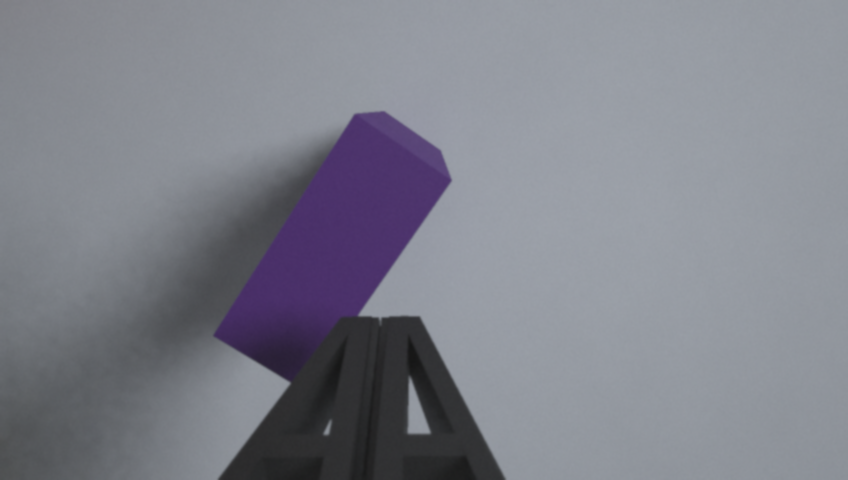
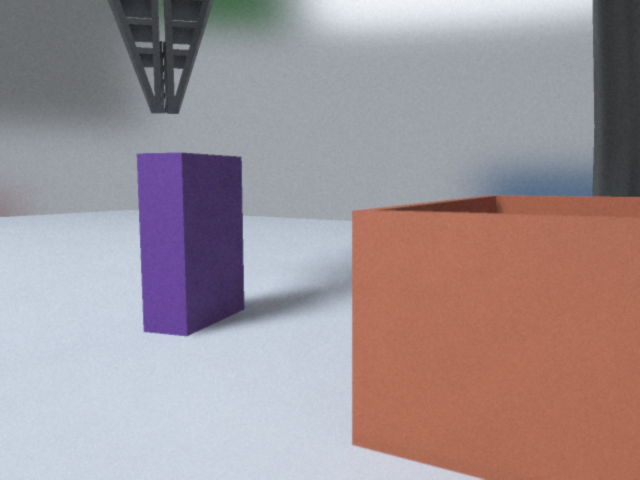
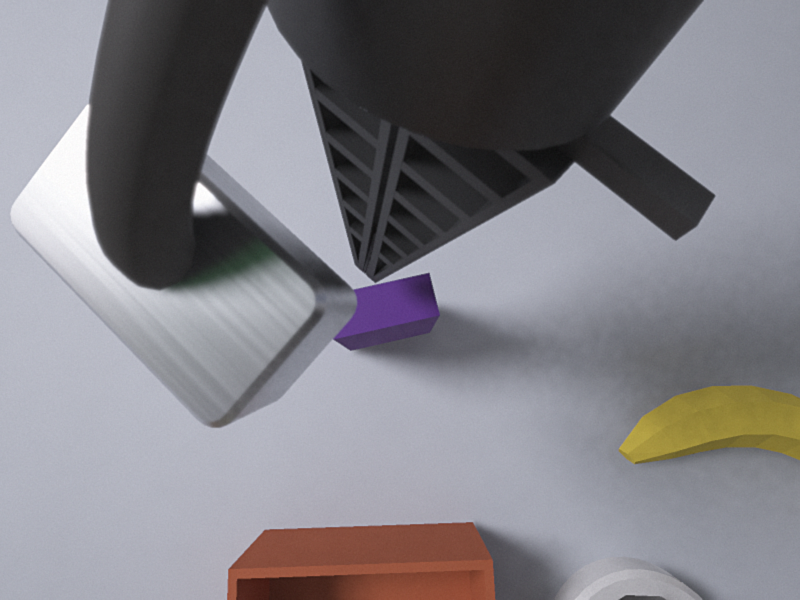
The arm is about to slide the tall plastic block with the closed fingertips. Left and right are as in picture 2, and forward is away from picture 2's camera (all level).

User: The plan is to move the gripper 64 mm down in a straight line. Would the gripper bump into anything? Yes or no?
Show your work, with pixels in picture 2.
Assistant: Path of the gripper's tip: (165, 110) to (169, 258)
Height above the table: 91 mm to 27 mm
After 19 mm, a finger hits the tall plastic block at (179, 157).
Answer: Yes
